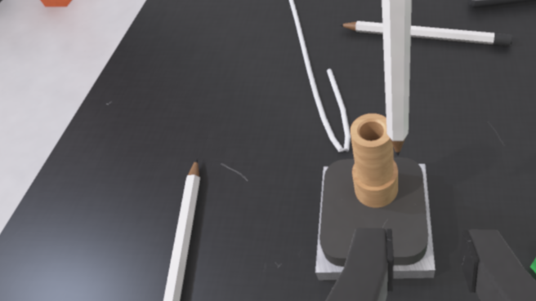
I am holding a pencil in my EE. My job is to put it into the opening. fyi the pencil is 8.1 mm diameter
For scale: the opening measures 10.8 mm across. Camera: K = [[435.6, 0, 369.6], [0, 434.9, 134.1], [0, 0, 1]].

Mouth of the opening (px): x=371, y=129
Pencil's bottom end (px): x=397, y=154
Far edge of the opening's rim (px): x=371, y=120
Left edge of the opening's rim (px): x=359, y=130
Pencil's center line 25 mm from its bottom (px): x=397, y=115
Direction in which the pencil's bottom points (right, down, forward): [0.05, 0.61, 0.79]
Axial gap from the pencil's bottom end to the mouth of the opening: 1 mm
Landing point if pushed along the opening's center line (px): x=397, y=156
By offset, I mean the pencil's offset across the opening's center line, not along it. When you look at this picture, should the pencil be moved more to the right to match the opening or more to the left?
left
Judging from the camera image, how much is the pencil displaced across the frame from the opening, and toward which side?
10 mm toward the right
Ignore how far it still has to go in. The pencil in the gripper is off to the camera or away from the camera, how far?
To the camera, 15 mm.
